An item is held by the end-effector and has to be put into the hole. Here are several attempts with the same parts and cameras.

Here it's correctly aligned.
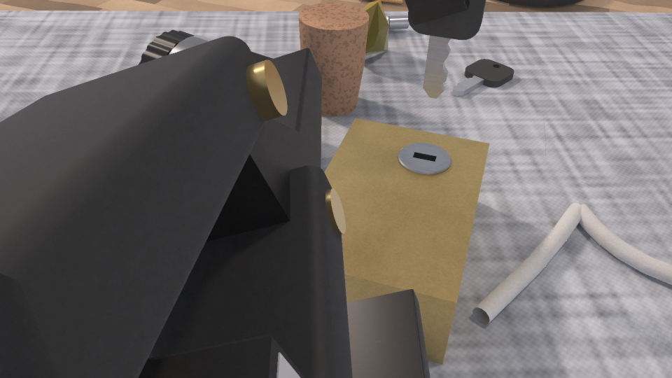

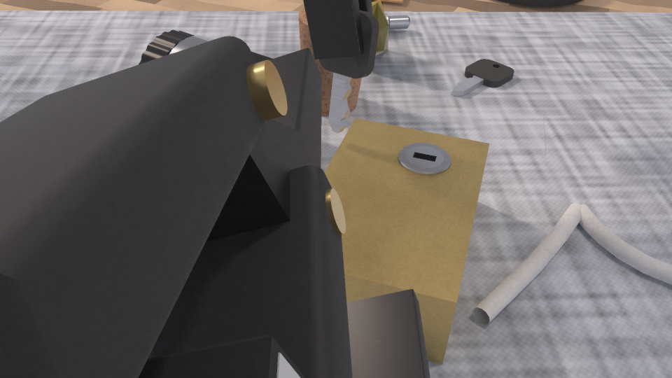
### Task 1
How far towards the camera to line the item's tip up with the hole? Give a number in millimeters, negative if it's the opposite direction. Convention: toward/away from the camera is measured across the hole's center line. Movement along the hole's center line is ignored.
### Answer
7
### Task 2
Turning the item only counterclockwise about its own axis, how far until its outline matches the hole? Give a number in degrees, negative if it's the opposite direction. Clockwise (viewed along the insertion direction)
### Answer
23
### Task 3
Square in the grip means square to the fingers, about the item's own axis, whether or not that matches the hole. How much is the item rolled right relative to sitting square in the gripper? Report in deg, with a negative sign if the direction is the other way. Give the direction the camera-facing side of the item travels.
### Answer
-23

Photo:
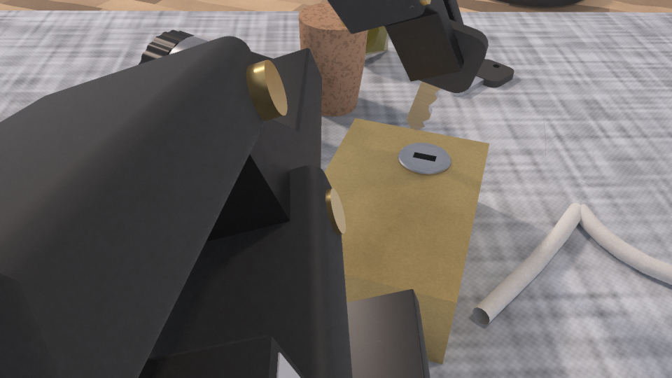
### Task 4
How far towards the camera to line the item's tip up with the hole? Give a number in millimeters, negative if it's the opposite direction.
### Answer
2
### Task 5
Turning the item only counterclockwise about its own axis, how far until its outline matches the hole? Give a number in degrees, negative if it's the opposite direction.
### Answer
0
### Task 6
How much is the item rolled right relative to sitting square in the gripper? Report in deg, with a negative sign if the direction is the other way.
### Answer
-1

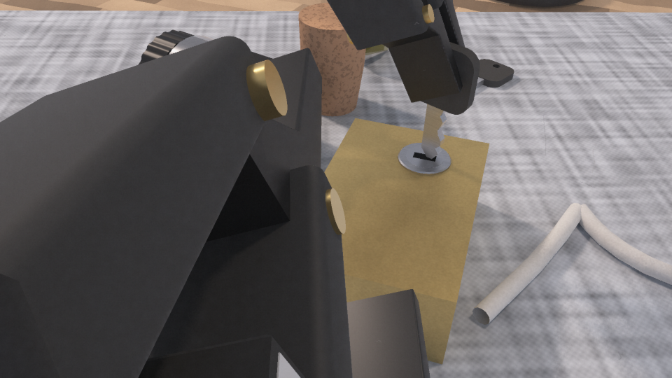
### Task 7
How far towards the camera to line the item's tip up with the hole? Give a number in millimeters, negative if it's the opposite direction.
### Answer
1
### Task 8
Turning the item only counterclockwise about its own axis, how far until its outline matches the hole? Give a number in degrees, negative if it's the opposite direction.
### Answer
21
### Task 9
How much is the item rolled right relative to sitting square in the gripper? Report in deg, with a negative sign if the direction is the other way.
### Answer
-21

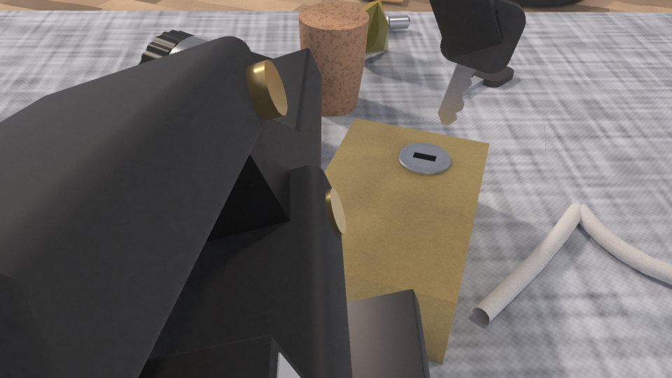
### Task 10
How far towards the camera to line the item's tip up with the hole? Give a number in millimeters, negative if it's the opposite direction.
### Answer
0
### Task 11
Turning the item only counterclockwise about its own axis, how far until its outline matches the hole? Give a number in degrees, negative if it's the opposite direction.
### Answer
-5
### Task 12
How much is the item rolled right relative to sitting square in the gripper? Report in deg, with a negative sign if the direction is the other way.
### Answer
-1

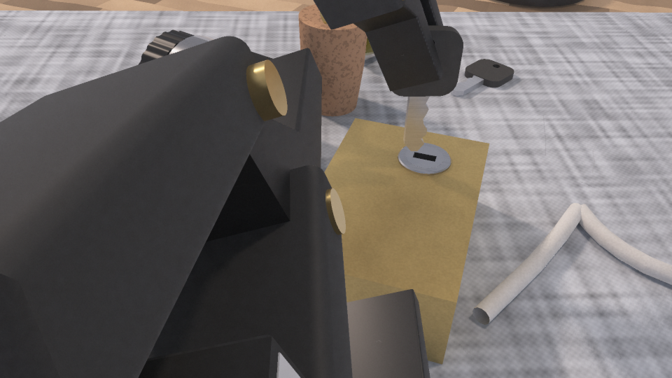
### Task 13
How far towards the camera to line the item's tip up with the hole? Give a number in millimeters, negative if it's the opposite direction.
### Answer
-5
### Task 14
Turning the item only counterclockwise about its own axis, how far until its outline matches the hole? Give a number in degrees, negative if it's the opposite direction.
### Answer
-21
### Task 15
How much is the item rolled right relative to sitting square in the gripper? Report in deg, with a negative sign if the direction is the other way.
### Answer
21

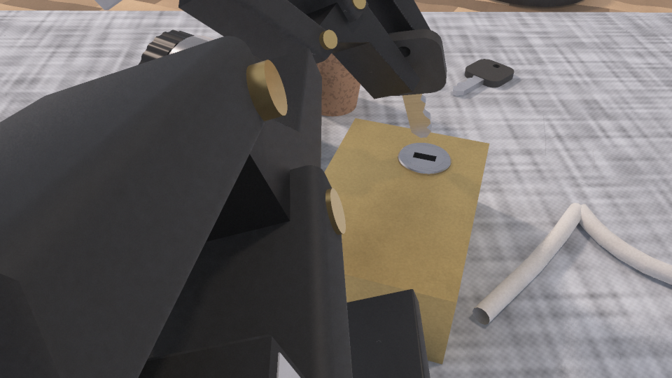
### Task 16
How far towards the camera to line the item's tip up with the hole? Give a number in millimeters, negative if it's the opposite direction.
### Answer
0
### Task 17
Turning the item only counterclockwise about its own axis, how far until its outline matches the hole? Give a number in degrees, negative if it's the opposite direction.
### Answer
-7
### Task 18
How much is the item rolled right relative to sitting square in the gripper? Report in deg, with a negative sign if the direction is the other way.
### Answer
21

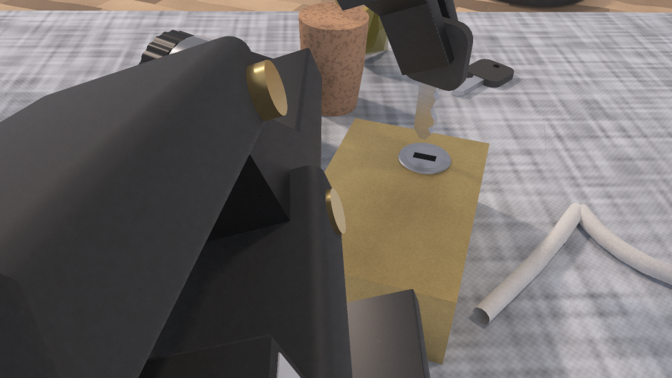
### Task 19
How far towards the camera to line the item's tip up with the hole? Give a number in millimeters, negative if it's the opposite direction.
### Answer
2
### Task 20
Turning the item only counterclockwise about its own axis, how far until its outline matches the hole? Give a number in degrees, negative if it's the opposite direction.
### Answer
18
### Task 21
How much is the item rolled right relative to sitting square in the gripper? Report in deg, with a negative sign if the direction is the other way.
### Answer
-11
